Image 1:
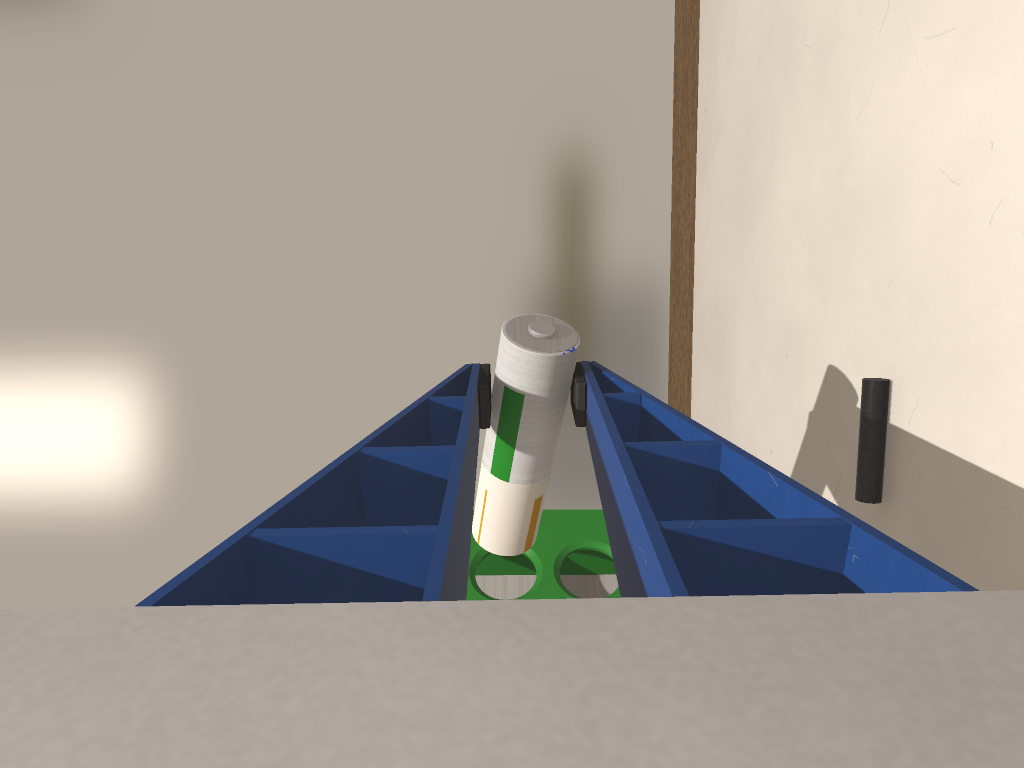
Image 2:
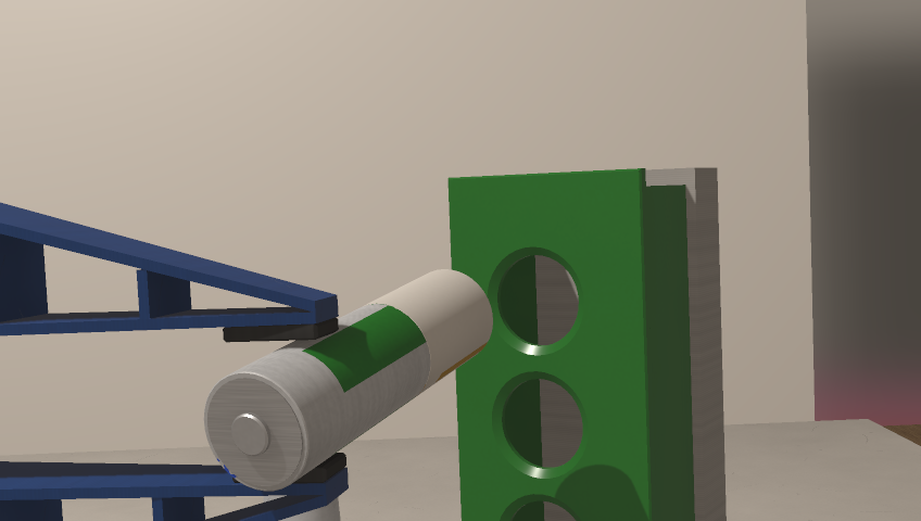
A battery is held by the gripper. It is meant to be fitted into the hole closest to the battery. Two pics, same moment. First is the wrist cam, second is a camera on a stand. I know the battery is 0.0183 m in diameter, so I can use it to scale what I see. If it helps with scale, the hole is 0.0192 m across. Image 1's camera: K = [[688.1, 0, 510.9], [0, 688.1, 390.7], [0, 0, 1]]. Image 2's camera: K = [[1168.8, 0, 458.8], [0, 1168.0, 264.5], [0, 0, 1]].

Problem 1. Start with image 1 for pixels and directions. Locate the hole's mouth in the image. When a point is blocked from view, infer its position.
(505, 570)
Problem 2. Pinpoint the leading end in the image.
(504, 531)
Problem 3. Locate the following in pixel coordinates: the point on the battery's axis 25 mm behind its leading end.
(516, 464)
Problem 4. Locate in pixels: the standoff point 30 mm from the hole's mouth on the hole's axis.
(503, 506)
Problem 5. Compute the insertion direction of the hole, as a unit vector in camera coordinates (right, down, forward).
[0.02, 0.77, 0.64]
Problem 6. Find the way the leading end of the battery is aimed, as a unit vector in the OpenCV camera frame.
[-0.14, 0.81, 0.57]
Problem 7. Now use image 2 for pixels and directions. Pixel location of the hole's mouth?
(534, 301)
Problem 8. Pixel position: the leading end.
(450, 314)
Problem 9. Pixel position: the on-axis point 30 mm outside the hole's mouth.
(460, 316)
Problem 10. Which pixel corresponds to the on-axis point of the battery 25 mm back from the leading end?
(387, 352)
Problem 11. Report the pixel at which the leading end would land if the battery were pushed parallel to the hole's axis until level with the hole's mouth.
(513, 302)
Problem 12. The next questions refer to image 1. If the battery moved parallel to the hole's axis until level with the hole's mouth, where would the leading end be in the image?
(506, 584)
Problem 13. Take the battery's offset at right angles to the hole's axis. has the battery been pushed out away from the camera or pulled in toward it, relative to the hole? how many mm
pulled in toward the camera, 5.1 mm
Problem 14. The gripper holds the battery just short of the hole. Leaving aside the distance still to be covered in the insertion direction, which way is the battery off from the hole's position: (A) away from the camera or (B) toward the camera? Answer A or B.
B
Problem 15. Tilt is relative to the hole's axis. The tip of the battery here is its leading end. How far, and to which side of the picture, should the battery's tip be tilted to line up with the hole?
9.2° to the right
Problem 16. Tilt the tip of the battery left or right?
Right
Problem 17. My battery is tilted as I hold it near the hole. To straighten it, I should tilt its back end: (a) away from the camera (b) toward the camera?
b
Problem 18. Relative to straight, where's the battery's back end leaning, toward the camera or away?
It's leaning away from the camera.
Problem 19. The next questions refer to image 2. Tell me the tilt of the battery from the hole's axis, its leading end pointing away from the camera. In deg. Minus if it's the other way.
3.2
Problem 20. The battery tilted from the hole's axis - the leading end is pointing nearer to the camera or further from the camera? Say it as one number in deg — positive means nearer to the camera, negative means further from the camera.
-3.2
